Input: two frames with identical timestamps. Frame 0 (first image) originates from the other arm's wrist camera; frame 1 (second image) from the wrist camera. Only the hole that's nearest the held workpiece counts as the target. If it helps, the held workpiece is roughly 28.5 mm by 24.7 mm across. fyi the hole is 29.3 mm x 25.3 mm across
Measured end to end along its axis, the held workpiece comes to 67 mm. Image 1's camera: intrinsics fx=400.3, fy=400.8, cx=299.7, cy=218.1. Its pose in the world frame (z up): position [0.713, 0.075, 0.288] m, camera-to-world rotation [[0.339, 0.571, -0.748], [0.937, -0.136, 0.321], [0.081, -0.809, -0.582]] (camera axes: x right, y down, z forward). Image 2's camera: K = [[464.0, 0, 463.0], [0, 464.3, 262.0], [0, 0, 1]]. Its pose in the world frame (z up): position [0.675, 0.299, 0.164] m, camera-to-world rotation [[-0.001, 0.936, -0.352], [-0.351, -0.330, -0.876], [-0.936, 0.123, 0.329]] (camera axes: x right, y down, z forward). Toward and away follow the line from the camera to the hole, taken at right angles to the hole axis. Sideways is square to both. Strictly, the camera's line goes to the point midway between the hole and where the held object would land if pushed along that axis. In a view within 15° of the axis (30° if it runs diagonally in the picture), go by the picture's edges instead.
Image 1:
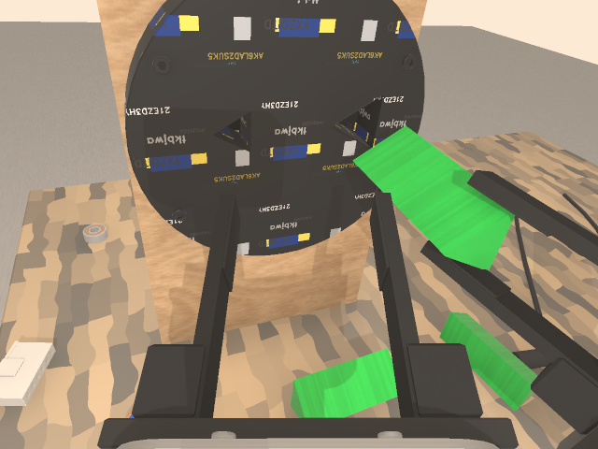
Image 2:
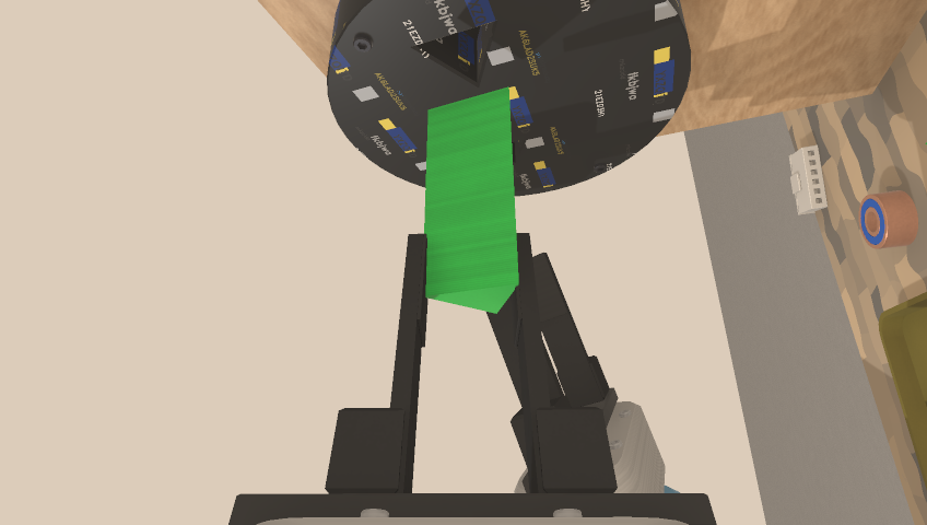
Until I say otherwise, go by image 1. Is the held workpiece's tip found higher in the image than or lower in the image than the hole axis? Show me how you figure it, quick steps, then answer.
Tip at (384, 156), hole at (364, 124)
Gap along the axis ≈ 26.2 mm
Pushed straight in, it lands at (358, 132)
Its miss has a component of 9.7 px down in the image
Scale that way ≈ 2.03 px/mm
Offset = 9.7 / 2.03 = 4.8 mm
Final answer: lower

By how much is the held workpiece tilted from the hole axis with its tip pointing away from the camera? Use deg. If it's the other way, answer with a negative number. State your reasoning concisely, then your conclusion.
If it were straight, the held workpiece would be seen about 42° from end-on
It's seen about 44° from end-on
Its back end leans 44 - 42 = 2° away from the camera, so its tip points toward the camera
Final answer: -2
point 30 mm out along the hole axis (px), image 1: (394, 151)
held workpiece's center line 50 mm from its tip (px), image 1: (453, 218)
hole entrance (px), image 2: (462, 53)
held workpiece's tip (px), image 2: (476, 114)
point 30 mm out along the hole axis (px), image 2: (462, 122)
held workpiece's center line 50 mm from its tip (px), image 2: (478, 247)
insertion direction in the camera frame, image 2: [0.00, -0.94, 0.35]
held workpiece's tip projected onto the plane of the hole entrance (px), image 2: (475, 55)

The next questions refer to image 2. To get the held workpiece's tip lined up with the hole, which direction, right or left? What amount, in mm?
left, 4.8 mm

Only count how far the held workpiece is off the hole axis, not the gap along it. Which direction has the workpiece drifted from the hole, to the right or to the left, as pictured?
It has drifted to the right.
